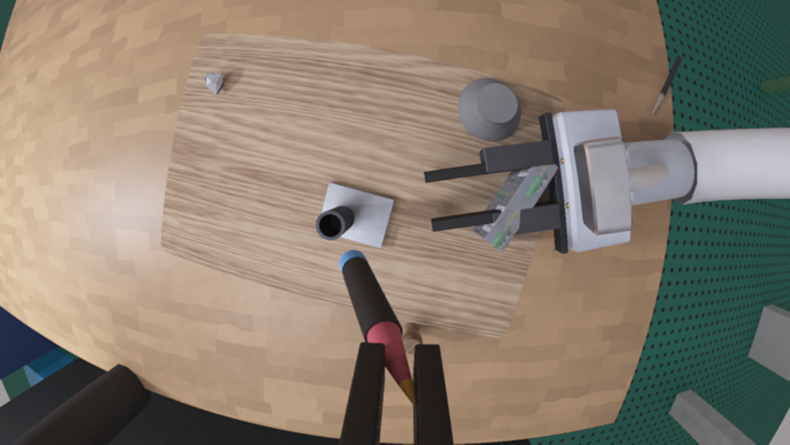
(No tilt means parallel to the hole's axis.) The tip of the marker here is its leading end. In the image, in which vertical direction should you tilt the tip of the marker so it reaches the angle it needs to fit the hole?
Down

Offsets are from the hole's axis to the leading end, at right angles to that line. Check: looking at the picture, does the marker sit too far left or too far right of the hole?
Too far right

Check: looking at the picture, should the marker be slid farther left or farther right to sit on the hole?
Farther left

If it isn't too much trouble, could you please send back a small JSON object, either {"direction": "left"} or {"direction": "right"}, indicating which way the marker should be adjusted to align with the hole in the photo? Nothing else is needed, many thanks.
{"direction": "left"}

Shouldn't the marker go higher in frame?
Yes

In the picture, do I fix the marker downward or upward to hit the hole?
Fix it upward in the picture.

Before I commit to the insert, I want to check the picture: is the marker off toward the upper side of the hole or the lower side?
It's off toward the lower side in the picture.

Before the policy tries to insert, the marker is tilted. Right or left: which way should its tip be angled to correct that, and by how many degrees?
Right, 18 degrees

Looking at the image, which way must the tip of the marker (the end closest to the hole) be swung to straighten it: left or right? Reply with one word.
right

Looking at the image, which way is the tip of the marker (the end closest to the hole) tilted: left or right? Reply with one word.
left
